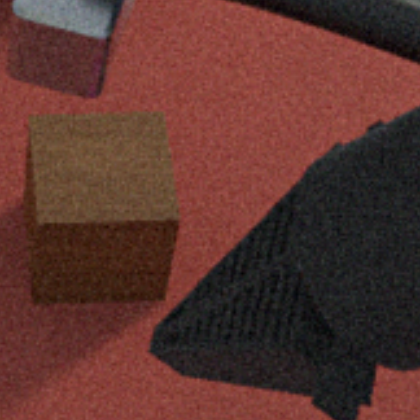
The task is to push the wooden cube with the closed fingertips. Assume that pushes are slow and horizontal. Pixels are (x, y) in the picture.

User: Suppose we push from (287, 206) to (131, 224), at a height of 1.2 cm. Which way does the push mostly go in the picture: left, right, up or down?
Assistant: left

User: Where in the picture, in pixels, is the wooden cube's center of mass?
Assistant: (97, 208)

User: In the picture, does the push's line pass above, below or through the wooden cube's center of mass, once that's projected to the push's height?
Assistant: Through it

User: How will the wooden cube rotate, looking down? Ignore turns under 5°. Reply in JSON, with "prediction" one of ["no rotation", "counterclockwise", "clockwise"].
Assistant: {"prediction": "no rotation"}
